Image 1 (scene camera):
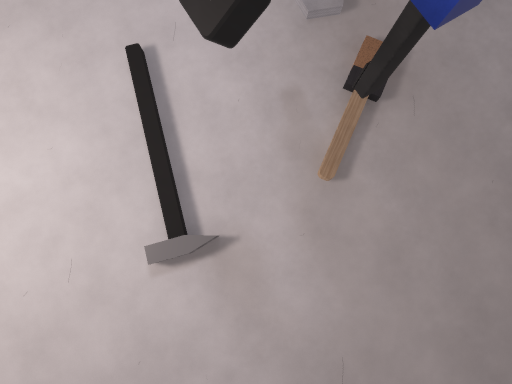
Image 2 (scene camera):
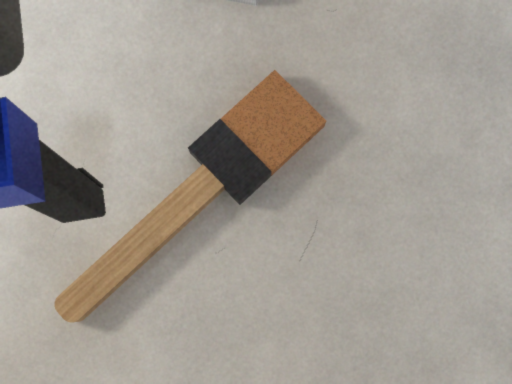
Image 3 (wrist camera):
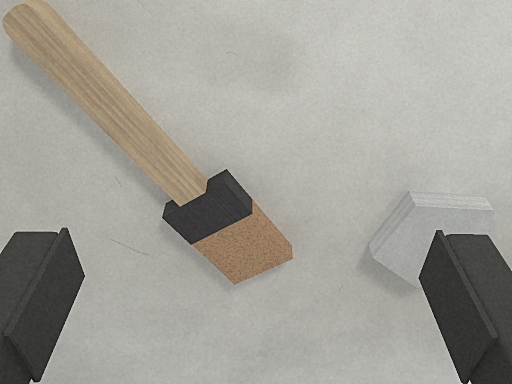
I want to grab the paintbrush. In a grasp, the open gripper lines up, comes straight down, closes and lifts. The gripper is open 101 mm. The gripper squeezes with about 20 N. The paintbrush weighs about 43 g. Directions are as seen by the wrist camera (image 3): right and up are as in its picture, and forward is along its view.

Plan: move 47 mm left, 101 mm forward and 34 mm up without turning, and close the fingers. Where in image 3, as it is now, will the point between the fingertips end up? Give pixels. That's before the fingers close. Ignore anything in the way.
[165, 162]

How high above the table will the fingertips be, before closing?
4 mm

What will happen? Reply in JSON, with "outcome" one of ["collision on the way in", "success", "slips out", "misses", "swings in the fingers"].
{"outcome": "success"}
